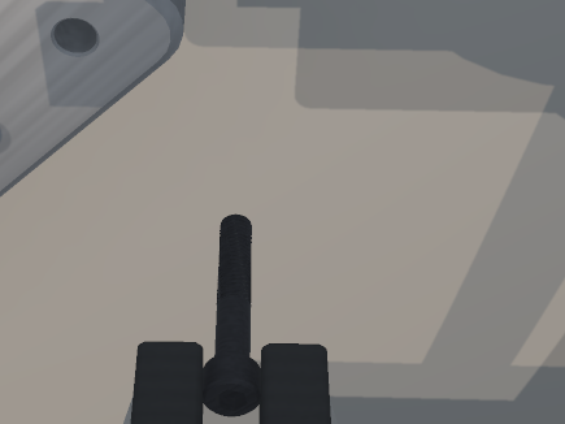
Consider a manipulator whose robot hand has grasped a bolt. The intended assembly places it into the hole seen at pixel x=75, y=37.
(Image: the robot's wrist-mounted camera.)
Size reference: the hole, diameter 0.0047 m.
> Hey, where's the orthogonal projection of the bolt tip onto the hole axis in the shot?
(70, 64)

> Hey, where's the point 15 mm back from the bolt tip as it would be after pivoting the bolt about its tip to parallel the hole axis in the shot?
(234, 322)

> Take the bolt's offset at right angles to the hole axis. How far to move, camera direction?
23 mm toward the camera.

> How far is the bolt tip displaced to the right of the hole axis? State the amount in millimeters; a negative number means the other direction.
20

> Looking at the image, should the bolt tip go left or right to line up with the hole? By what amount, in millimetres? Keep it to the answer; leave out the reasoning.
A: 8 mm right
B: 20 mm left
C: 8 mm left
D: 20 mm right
B

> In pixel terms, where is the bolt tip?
(236, 225)

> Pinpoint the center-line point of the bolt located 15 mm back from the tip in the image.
(233, 314)

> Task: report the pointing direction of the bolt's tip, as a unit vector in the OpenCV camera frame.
[0.02, -0.66, 0.76]

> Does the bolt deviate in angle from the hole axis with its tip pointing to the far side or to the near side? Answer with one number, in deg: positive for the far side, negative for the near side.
6

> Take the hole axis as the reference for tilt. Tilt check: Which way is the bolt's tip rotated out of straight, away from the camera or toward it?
The tip is rotated 6° away from the camera.

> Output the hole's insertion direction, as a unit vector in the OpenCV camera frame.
[0.01, -0.73, 0.69]

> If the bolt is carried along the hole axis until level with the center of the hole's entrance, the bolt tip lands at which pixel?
(236, 198)

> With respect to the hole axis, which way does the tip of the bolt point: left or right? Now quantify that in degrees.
Right, 1°
